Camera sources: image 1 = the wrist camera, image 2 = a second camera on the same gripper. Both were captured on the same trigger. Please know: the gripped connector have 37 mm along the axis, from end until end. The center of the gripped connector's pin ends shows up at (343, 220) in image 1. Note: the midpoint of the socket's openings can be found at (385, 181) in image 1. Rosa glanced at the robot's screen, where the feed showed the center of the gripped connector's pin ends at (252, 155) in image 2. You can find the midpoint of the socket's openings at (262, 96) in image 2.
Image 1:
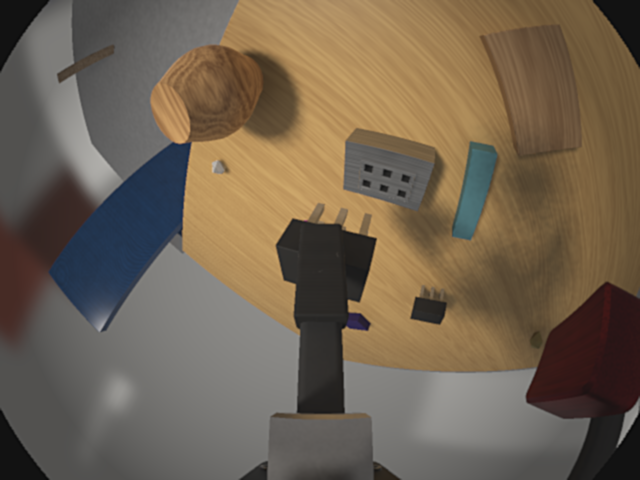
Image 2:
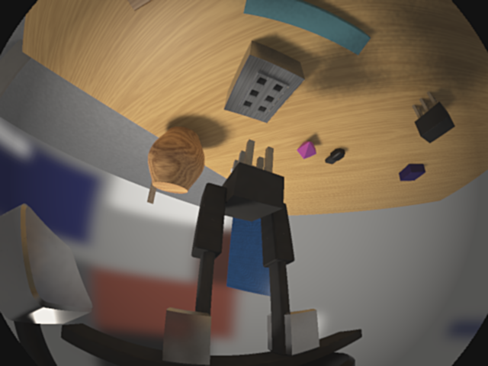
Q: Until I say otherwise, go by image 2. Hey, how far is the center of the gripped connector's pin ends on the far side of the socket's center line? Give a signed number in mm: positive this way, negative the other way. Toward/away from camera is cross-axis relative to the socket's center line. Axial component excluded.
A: 12
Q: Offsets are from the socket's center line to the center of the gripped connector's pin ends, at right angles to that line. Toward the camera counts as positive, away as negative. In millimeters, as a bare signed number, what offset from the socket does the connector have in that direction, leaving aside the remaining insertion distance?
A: -12
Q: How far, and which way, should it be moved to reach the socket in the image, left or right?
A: 5 mm right
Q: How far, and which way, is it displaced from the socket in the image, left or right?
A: 5 mm left
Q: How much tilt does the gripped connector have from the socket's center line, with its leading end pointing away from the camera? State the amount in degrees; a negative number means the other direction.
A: 7
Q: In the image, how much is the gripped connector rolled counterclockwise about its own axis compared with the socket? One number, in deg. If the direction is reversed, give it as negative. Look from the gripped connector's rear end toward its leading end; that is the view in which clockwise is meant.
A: 0
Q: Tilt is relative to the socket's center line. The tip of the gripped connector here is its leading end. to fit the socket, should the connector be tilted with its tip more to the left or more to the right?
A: left
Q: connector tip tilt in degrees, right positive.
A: 2
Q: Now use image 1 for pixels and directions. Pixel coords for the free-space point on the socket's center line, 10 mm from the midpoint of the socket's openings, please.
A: (381, 190)
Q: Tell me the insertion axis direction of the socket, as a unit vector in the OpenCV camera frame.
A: [0.41, -0.72, 0.56]
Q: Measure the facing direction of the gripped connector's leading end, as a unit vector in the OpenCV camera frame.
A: [0.32, -0.69, 0.65]
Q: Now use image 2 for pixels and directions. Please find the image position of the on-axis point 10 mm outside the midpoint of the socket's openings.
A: (262, 106)
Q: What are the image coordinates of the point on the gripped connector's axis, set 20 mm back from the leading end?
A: (248, 183)
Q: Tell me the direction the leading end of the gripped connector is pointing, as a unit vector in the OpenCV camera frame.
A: [0.13, -0.89, 0.43]
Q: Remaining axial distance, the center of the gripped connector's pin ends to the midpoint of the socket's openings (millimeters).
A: 42 mm
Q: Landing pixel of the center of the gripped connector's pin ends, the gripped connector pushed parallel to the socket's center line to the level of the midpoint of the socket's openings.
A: (255, 108)
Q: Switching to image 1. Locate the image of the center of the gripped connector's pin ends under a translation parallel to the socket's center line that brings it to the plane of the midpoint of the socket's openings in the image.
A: (365, 177)
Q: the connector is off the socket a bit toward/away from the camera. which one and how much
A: away, 3 mm
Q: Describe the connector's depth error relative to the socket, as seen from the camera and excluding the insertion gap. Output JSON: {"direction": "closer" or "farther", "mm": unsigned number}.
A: {"direction": "farther", "mm": 3}
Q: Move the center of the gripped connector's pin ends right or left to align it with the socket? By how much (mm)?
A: 13 mm right
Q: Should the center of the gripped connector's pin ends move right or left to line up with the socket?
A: Right
